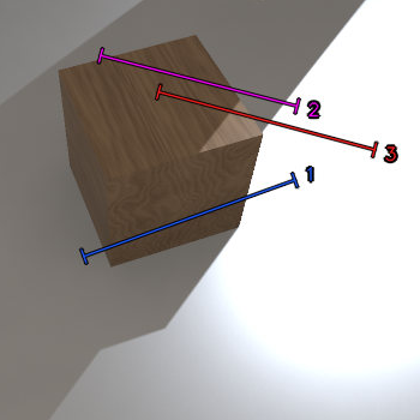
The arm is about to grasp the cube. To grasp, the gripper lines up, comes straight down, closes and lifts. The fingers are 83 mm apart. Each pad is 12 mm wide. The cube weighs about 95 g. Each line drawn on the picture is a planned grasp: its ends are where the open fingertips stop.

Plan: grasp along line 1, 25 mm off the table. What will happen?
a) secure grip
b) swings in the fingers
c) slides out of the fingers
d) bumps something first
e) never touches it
a
